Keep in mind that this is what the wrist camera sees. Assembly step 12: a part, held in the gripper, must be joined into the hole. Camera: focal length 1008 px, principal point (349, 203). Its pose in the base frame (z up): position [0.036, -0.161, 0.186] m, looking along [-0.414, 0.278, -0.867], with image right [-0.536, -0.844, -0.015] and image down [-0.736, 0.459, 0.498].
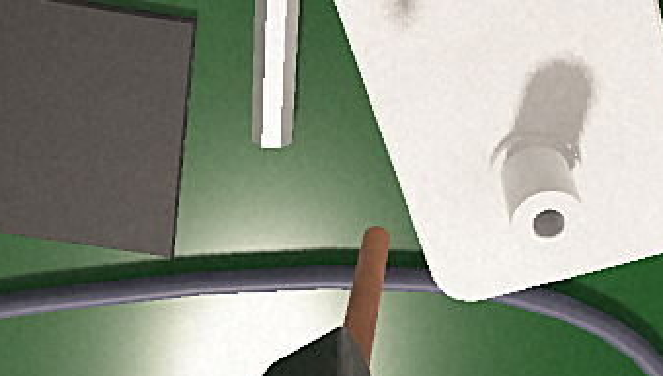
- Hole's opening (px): (549, 224)
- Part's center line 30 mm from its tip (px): (360, 324)
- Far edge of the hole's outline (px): (550, 237)
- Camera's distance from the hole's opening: 18.1 cm
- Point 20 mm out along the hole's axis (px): (568, 288)
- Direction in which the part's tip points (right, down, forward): [0.10, -0.37, 0.92]
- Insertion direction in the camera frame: [0.01, -0.50, 0.87]

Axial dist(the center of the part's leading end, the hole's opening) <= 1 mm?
No
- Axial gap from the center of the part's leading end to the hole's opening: 11.3 mm
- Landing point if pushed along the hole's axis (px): (376, 202)
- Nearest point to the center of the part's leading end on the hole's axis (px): (559, 259)

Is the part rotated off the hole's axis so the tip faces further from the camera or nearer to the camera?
Further

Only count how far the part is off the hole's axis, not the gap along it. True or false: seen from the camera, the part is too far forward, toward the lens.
True

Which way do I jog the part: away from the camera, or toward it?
away

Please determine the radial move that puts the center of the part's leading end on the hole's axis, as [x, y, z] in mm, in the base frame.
[-19.8, -23.6, 0.0]

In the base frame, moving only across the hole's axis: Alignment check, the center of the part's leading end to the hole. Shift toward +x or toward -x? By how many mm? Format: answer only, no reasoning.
-x, 19.8 mm

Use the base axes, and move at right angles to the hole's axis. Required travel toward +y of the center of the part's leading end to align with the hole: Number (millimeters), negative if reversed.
-23.6

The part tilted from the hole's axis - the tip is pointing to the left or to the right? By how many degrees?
Right, 3°

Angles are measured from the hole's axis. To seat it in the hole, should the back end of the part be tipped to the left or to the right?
right

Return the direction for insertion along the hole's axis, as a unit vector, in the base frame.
[0.00, 0.00, -1.00]
